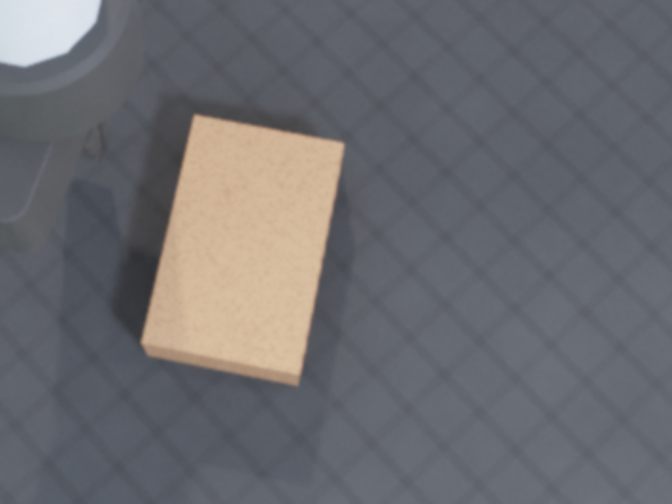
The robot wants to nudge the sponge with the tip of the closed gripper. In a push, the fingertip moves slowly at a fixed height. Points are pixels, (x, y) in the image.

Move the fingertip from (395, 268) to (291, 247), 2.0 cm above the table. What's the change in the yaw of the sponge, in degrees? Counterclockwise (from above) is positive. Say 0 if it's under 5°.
0
